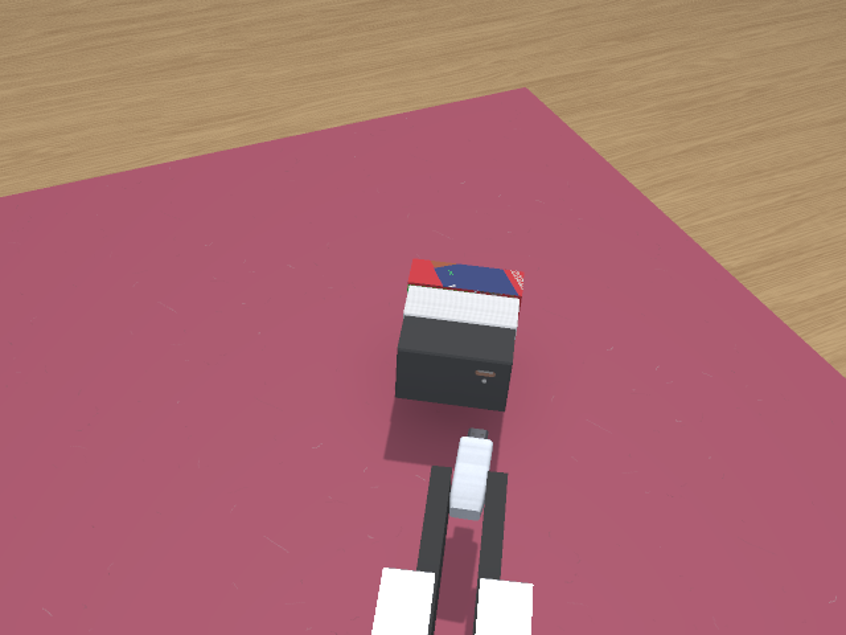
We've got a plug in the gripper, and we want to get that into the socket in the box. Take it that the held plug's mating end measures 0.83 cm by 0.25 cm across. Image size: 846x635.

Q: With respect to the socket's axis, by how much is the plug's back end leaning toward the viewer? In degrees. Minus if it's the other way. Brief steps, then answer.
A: If it were straight, the plug would be seen about 48° from end-on
It's seen about 48° from end-on
Its back end leans 48 - 48 = 0°
Final answer: 0
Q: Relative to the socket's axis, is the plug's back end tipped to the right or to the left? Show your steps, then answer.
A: Leading end at (478, 430)
30 mm back along its center line: (469, 487)
If it were straight, that would be at (471, 487)
The difference has a component of 2.8 px to the left
At about 2.57 px/mm, that's 2.8 / 2.57 = 1.1 mm
Its back end leans asin(1.1 / 30) = 2° that way, so its leading end points to the right
Final answer: Left
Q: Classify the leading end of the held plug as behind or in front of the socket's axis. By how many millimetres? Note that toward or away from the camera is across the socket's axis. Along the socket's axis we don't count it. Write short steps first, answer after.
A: Leading end at (478, 430), socket at (485, 373)
Gap along the axis ≈ 33.6 mm
Pushed straight in, it lands at (485, 373)
Its miss has a component of 0.0 px toward the viewer
Scale that way ≈ 1.63 px/mm
Offset = 0.0 / 1.63 = 0.0 mm
Final answer: 0.0 mm
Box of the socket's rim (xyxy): [475, 370, 495, 376]
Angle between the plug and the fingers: 3°
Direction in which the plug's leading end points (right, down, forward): [0.16, -0.65, 0.74]
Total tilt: 2°
